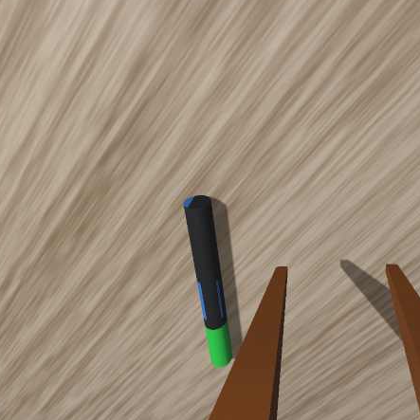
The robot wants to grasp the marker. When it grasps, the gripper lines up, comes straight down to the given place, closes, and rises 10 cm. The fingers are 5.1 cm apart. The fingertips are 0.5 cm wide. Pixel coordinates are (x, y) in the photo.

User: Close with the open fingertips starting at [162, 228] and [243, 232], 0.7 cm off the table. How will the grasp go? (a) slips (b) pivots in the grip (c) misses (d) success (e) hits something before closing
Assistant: d
